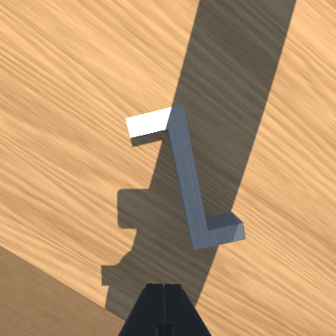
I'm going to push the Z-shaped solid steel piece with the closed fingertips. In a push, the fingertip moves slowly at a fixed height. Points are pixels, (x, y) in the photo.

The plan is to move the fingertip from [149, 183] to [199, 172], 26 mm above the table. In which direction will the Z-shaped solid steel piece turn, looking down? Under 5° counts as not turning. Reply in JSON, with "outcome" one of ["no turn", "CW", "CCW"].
{"outcome": "CW"}
